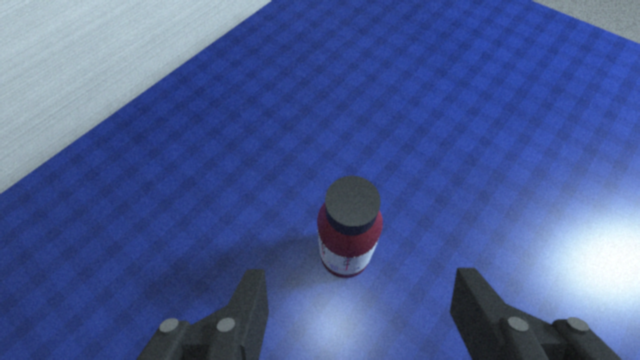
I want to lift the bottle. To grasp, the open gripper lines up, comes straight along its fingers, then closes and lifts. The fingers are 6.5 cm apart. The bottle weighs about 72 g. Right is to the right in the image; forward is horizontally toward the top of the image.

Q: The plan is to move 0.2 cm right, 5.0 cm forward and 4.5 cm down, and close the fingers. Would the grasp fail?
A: No.
